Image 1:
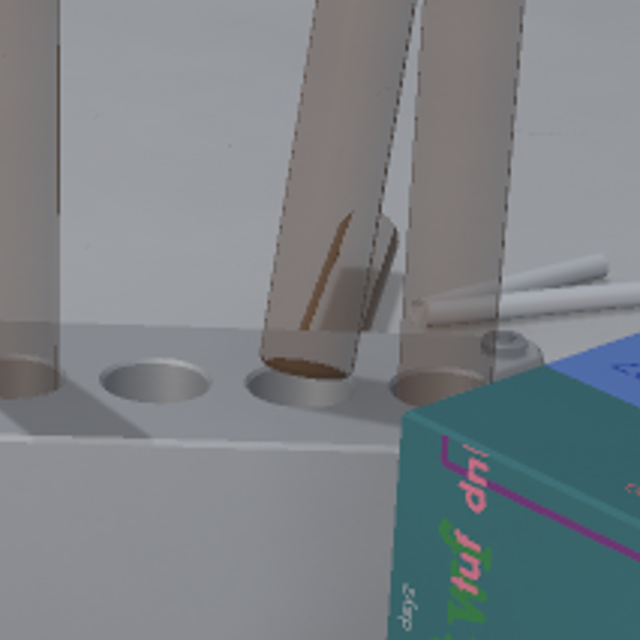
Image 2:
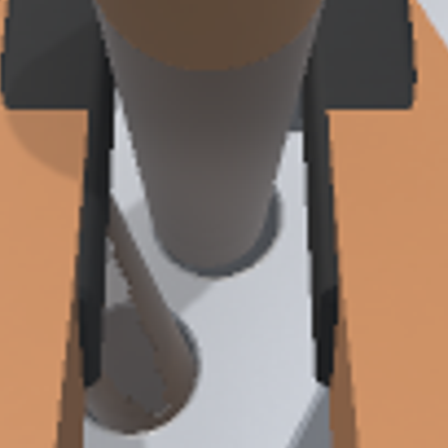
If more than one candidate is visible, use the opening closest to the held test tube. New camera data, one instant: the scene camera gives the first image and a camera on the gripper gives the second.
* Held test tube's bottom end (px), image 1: x=305, y=369
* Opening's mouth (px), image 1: x=300, y=384
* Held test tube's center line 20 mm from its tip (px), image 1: x=330, y=219
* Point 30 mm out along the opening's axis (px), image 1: x=311, y=167
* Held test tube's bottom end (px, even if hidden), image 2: x=208, y=210
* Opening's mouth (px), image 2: x=217, y=216
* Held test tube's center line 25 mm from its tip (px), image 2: x=208, y=178
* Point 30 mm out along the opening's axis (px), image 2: x=183, y=117
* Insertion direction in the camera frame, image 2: [0.09, 0.42, 0.90]
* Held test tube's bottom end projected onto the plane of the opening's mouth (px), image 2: x=210, y=217
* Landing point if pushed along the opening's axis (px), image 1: x=304, y=386
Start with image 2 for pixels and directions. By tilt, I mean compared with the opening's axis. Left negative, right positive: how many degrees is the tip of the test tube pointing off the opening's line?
-2°
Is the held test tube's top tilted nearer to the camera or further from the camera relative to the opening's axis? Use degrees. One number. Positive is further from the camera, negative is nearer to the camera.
-13
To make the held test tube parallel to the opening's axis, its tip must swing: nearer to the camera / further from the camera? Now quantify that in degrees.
13° nearer
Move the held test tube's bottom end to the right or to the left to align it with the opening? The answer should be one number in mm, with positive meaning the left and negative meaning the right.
-0.7
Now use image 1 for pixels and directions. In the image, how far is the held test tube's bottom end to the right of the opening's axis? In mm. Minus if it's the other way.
0.5
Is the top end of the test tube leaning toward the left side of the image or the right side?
Right side
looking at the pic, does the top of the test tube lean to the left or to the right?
right
